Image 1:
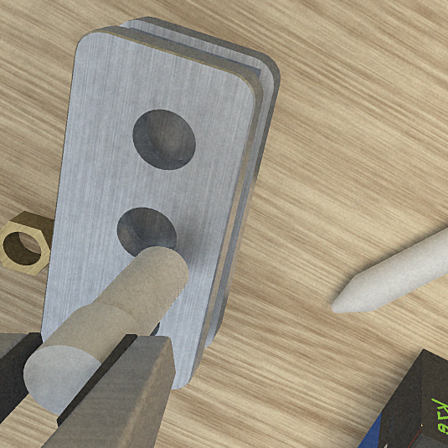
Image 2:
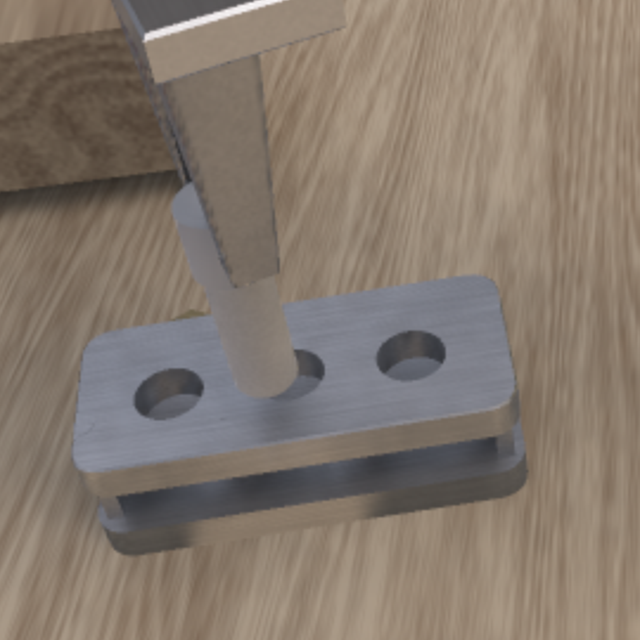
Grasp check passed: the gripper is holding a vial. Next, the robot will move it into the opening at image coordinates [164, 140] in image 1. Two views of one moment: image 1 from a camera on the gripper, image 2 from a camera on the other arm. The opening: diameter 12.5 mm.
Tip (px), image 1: (163, 268)
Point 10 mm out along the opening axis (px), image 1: (144, 155)
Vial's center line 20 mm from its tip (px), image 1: (121, 319)
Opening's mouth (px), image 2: (410, 355)
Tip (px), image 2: (267, 376)
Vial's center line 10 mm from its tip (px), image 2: (254, 334)
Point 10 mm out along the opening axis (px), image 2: (403, 314)
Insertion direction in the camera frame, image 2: [0.11, 0.71, 0.70]
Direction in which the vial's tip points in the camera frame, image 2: [0.11, 0.71, 0.69]
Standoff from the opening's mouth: 6.7 mm
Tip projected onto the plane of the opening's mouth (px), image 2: (275, 403)
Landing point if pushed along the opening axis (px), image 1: (174, 254)
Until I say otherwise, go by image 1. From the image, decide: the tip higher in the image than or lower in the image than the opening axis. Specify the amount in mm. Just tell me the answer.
25.1 mm lower
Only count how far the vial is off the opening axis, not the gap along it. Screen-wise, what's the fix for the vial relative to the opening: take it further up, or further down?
Take it further up on the screen.
